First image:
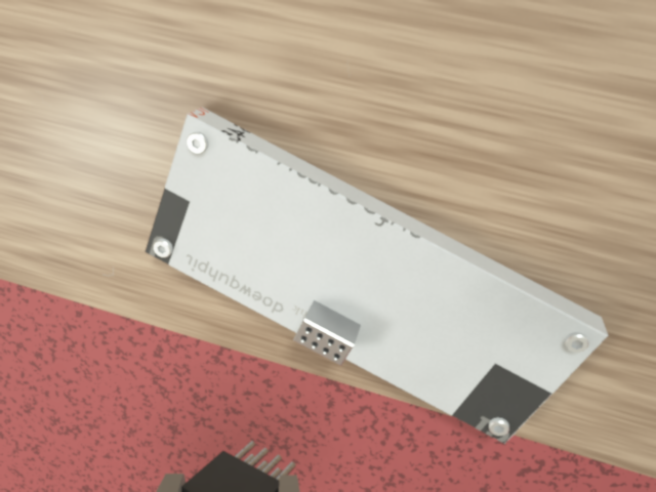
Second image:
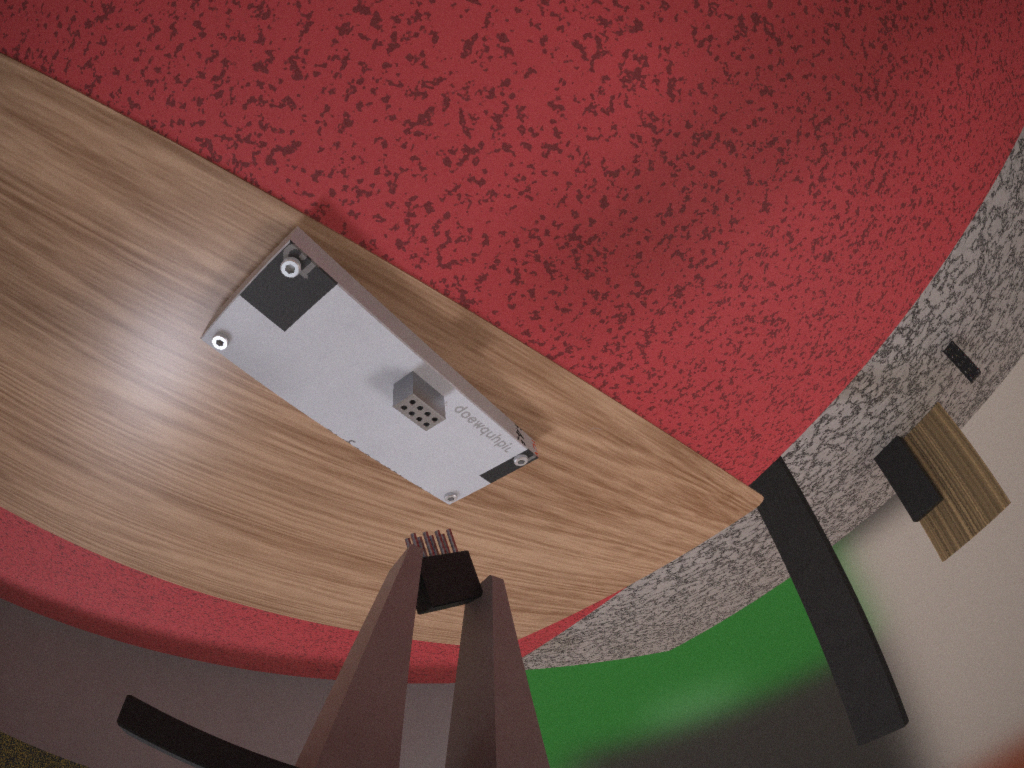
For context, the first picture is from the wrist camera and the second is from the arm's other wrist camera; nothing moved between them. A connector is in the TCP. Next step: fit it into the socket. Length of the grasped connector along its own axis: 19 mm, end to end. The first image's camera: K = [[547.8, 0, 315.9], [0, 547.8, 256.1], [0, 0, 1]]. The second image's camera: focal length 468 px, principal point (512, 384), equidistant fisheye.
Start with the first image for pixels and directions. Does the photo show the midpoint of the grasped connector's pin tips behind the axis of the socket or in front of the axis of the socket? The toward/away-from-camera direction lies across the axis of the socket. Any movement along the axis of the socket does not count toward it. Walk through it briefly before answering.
The first image: tip at (272, 460), socket at (322, 343)
The second image: tip at (428, 534), socket at (419, 414)
Let g be the gap along the axis, d the offset away from the first image's camera, and s the offset to the right in the first image
s ≈ -0.3 mm
In the first image it looks 26.8 mm out along the axis: 0.62 g + 0.79 d = 26.8
In the second image it looks 30.7 mm out along the axis: 0.72 g - 0.5 d - 0.47 s = 30.7
Solving: g = 42.7 mm, d = 0.4 mm
So: Behind

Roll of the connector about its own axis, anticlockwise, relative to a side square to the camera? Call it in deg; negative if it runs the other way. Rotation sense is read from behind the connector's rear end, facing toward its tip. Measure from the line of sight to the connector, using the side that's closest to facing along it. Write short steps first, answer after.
Across its tip, its midline runs from (250, 449) to (294, 472)
Square to the camera, that would run from (254, 440) to (290, 481)
So it's rolled about 31° anticlockwise
So: 31

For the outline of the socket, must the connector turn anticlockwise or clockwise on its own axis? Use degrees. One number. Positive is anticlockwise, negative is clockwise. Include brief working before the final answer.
Across its tip, its midline runs from (250, 449) to (294, 472)
Matched to the socket, that would run from (252, 442) to (292, 479)
So it's rolled about 23° anticlockwise
So: -23

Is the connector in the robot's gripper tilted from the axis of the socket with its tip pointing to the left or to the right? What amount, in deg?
Right, 18 degrees

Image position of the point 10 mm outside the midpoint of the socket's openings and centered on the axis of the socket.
(313, 365)

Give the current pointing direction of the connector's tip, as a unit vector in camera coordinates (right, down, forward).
[0.53, -0.29, 0.80]

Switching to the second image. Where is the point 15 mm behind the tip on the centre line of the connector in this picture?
(446, 589)

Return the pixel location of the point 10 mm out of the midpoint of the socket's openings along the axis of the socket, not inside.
(420, 438)

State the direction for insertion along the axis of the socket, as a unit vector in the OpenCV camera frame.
[-0.16, -0.68, 0.72]

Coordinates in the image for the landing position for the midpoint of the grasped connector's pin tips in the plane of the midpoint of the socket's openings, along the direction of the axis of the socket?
(421, 413)

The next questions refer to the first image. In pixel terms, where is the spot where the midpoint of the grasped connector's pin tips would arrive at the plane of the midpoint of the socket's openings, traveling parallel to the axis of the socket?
(321, 344)
